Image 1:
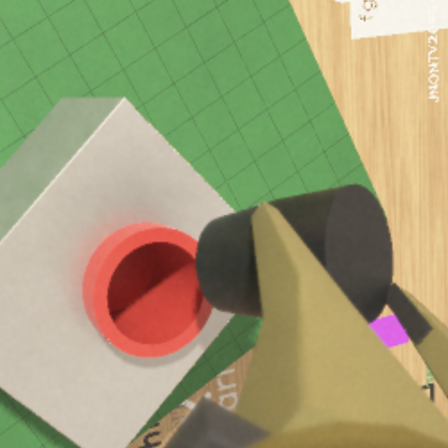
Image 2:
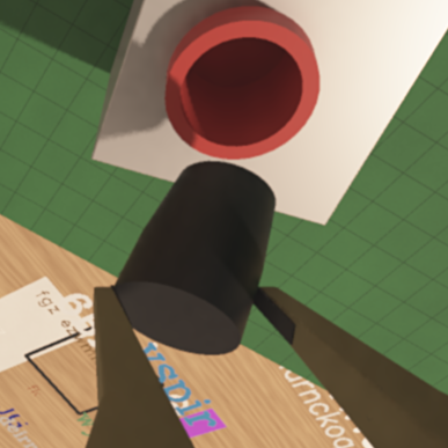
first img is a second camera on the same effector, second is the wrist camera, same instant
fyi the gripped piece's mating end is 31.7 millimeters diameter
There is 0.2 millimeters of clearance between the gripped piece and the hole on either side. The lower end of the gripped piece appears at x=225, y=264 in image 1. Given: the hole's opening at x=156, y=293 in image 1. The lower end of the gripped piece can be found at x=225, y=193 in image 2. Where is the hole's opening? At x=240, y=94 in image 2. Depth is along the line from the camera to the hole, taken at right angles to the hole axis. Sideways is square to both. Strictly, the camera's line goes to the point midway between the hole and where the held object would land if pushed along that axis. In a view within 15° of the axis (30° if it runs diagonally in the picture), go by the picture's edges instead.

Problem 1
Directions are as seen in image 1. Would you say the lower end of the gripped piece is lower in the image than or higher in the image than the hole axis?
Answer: higher
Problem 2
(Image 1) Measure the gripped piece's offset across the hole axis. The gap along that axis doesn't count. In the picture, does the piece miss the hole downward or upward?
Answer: It misses upward in the picture.
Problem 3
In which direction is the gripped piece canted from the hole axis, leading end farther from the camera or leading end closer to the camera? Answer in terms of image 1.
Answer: closer
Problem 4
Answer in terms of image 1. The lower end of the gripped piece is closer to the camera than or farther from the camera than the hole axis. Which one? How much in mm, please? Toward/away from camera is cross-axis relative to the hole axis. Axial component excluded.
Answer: 2.2 mm farther
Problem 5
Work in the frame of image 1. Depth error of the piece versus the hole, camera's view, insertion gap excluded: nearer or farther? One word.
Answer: farther
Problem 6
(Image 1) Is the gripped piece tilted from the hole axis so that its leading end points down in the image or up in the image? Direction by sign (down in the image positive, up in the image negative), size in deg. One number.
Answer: 22
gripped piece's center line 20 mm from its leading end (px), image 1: x=288, y=259
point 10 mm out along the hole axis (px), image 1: x=170, y=301
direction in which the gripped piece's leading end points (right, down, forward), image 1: [-0.71, 0.06, 0.70]
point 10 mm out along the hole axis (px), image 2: x=241, y=110
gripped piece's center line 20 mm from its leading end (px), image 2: x=200, y=254
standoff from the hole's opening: 25.2 mm
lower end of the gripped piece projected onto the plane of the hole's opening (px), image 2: x=224, y=147
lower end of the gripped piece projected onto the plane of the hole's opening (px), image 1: x=186, y=248
